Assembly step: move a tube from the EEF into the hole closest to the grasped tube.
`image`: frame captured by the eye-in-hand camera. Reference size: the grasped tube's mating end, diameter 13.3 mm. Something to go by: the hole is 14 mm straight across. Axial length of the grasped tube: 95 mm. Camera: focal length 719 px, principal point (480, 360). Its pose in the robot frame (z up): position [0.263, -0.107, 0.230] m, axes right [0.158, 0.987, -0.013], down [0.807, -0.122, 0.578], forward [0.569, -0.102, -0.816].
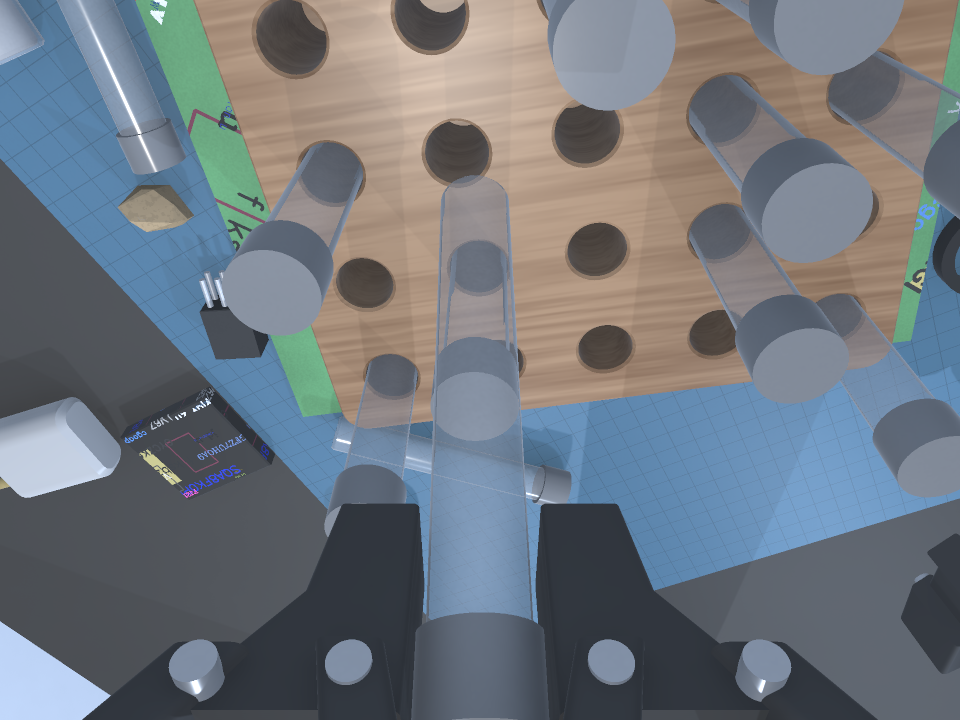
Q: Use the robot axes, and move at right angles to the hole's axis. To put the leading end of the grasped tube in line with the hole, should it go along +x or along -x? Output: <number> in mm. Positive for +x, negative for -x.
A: -3
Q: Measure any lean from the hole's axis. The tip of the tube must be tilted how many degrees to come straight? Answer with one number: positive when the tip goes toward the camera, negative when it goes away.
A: -15°
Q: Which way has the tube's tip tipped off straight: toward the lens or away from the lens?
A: Toward the lens, by 15°.
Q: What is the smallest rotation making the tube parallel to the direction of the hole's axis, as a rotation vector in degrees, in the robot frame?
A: [-1, -16, 0]
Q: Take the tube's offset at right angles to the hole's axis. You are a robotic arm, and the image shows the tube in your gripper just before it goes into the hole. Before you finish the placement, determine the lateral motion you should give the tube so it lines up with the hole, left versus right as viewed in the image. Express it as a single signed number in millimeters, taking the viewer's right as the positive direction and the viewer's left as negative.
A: -4 mm
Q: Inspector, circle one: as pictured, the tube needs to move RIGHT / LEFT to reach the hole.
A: Left
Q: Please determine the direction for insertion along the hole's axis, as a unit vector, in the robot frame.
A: [0.00, 0.00, -1.00]
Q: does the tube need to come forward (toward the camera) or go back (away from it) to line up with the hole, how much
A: forward, 2 mm
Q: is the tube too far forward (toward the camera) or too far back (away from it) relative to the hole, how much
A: too far back, 2 mm
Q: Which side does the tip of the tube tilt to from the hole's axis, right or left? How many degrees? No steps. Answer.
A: 3° left
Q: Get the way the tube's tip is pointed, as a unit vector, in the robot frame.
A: [-0.27, 0.02, -0.96]
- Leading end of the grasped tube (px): (474, 200)
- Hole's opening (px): (456, 154)
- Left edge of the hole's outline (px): (424, 151)
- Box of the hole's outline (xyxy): [424, 121, 489, 184]
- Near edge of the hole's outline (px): (459, 121)
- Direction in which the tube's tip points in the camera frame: [-0.01, -0.77, 0.63]
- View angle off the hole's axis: 20°
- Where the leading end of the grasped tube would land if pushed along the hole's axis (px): (476, 164)
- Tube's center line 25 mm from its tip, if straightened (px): (472, 259)
